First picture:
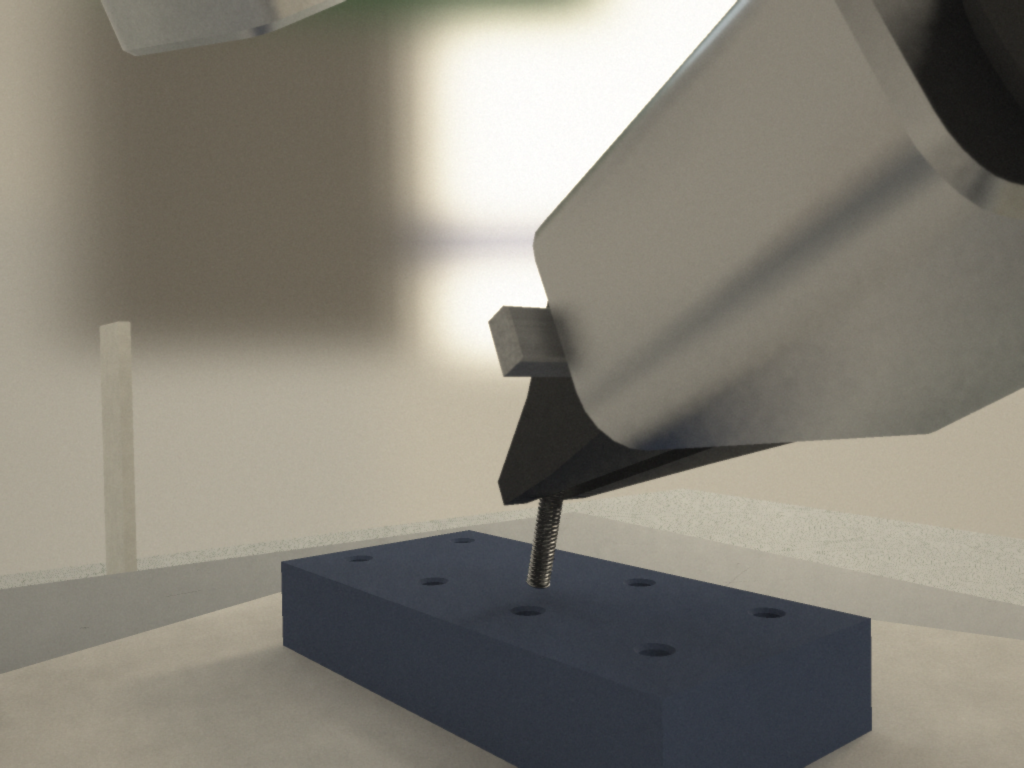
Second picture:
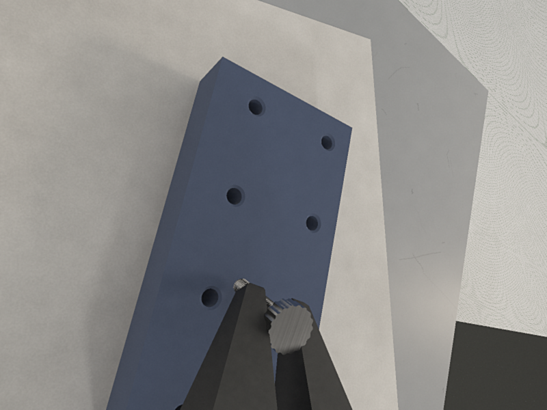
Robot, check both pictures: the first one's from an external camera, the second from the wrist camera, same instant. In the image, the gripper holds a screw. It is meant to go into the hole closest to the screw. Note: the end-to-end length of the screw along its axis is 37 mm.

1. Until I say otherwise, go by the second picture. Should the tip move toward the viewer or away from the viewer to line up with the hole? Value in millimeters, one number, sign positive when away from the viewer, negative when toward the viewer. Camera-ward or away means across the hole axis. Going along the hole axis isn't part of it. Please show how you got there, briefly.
The second picture: tip at (240, 285), hole at (210, 298)
The first picture: tip at (537, 584), hole at (528, 610)
Let g be the gap along the axis, d the offset away from the second picture's camera, and s the offset downward in the second picture
s ≈ -6.6 mm
In the second picture it looks 8.9 mm out along the axis: 0.4 g + 0.92 d + 0.06 s = 8.9
In the first picture it looks 6.3 mm out along the axis: 0.96 g + 0.17 d - 0.21 s = 6.3
Solving: g = 3.6 mm, d = 8.5 mm
Final answer: -8.5
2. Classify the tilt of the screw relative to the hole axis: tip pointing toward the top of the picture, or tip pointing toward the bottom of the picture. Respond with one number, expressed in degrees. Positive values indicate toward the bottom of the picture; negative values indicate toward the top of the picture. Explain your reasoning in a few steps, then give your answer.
Tip at (240, 285)
30 mm back along its center line: (279, 319)
If it were straight, that would be at (285, 294)
The difference has a component of 25.7 px toward the bottom of the picture
At about 3.49 px/mm, that's 25.7 / 3.49 = 7.4 mm
Its tail end leans asin(7.4 / 30) = 14° that way, so its tip points toward the top of the picture
Final answer: -14
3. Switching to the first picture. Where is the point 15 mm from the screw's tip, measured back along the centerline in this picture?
(546, 527)
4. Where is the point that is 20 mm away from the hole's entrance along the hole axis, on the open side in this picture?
(526, 526)
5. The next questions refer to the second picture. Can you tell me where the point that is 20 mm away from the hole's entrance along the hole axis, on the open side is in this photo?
(235, 305)
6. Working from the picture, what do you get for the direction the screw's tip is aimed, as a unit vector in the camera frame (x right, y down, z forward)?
[-0.46, -0.14, 0.88]
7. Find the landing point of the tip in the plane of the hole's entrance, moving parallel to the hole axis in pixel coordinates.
(236, 285)
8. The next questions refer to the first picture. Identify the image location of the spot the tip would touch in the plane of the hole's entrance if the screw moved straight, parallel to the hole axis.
(538, 598)
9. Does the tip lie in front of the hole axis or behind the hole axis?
Behind
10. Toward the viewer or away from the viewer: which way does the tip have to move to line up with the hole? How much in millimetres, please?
10.5 mm toward
